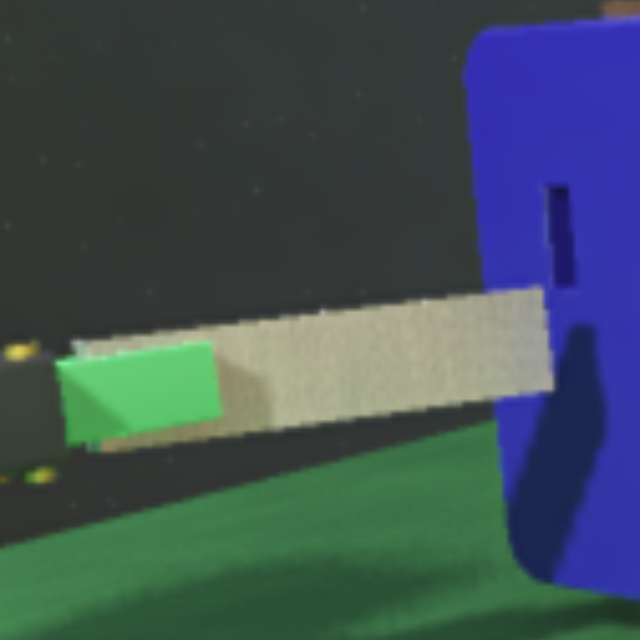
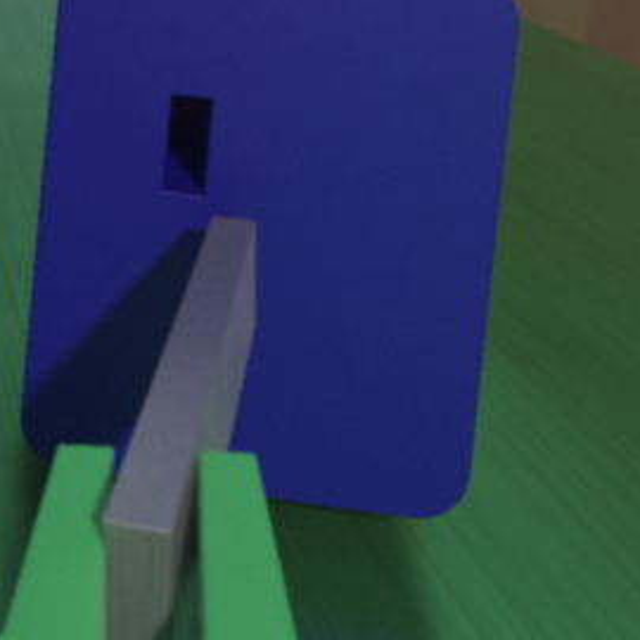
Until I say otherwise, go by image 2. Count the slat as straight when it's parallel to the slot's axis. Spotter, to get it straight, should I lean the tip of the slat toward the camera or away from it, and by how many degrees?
Toward the camera, 2°
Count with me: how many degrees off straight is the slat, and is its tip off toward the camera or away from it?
2 degrees, away from the camera.
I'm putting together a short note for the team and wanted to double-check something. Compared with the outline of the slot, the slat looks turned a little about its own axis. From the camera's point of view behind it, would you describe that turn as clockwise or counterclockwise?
Counterclockwise
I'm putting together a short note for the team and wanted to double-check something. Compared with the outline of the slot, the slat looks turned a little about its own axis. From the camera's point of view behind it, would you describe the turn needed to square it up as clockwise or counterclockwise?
Clockwise
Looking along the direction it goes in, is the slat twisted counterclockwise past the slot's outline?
Yes.
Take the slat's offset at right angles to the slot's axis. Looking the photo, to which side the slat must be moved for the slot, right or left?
Left
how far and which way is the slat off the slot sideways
6 mm right
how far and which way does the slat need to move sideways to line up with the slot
6 mm left
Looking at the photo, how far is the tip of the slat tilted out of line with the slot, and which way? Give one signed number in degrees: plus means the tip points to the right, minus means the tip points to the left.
10°
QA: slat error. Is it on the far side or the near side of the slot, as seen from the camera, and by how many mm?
Far side, 16 mm
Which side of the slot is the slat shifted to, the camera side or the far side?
The far side, 16 mm.
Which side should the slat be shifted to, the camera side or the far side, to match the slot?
The camera side, 16 mm.
